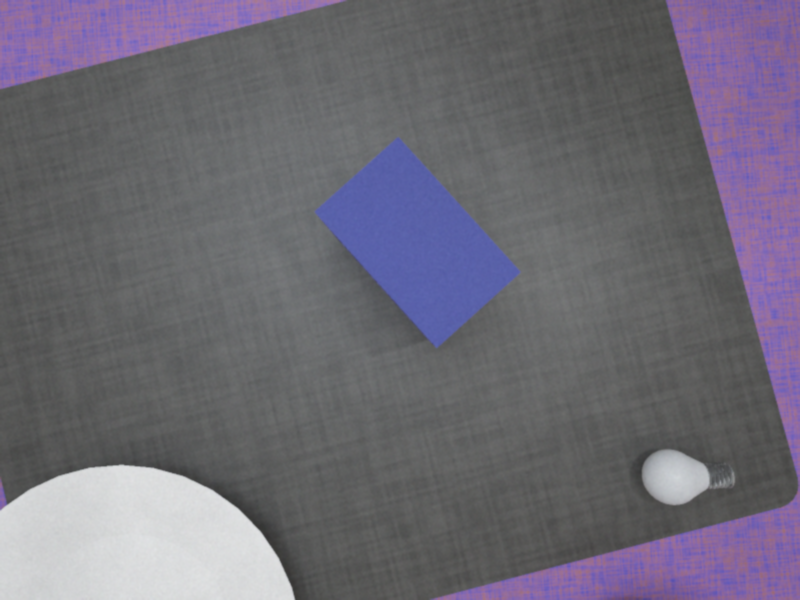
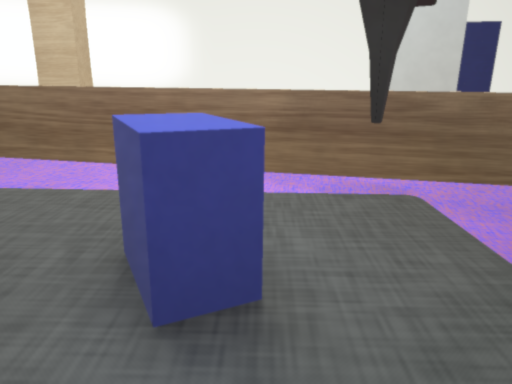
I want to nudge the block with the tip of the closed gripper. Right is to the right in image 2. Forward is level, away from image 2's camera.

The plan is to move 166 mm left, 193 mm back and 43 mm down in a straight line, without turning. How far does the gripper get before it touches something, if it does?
About 179 mm
